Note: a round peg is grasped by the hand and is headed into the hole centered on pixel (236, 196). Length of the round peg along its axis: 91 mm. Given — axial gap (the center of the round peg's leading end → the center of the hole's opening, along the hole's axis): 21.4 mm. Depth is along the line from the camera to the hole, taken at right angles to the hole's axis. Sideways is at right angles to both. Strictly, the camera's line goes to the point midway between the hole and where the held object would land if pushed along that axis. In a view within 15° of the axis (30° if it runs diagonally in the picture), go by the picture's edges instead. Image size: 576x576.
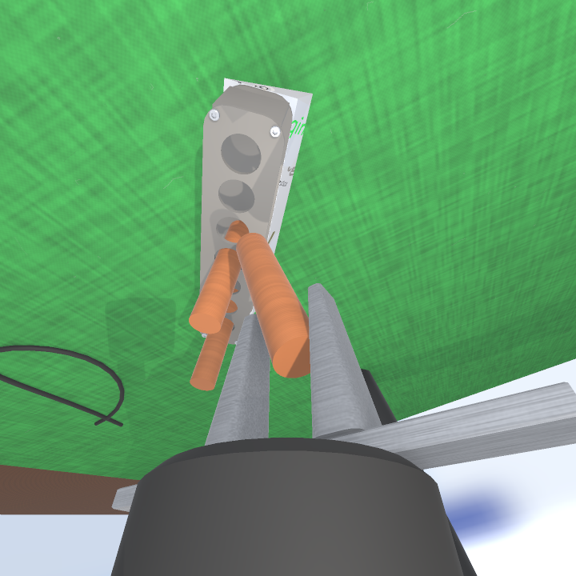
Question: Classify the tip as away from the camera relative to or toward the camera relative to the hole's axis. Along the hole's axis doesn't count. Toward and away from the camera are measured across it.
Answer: Away
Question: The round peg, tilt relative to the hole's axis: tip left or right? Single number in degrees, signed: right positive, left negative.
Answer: -15
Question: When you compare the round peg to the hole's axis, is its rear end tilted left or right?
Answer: Right
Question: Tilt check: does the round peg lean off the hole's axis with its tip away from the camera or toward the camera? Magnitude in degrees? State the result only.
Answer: Away, 21°
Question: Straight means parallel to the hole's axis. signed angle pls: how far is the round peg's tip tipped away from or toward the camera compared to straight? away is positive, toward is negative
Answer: +21°
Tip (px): (252, 248)
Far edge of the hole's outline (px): (231, 211)
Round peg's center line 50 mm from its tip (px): (271, 293)
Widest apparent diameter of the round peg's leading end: 32 px
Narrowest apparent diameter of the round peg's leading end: 29 px
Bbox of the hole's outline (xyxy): [218, 179, 254, 212]
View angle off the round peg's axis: 26°
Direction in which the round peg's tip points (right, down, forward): [-0.26, -0.51, 0.82]
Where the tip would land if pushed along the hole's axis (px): (259, 226)
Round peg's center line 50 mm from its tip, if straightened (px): (230, 314)
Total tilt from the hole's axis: 26°
